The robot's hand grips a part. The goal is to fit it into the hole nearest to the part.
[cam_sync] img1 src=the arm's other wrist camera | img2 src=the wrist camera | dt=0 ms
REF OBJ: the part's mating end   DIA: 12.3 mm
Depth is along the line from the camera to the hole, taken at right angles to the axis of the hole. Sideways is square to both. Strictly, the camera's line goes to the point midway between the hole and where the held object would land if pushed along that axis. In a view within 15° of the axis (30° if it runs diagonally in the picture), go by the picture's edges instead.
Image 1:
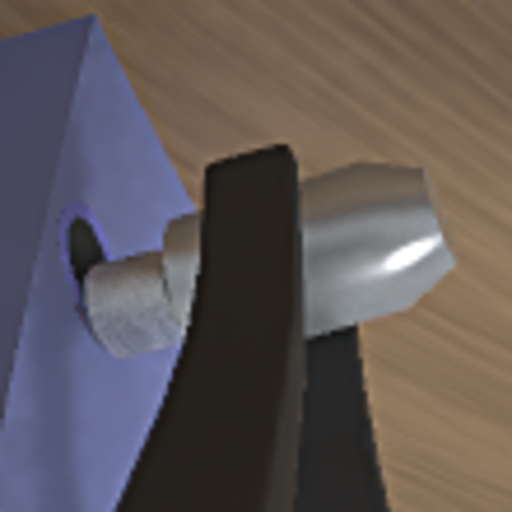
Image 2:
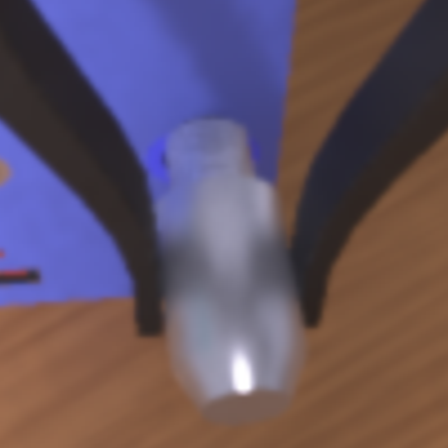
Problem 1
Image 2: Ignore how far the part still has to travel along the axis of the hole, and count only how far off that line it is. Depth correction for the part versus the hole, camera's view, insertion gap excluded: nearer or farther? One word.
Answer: farther
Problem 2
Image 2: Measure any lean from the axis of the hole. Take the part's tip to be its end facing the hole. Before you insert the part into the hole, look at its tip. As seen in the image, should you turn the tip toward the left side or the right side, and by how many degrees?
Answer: The right side, 3 degrees
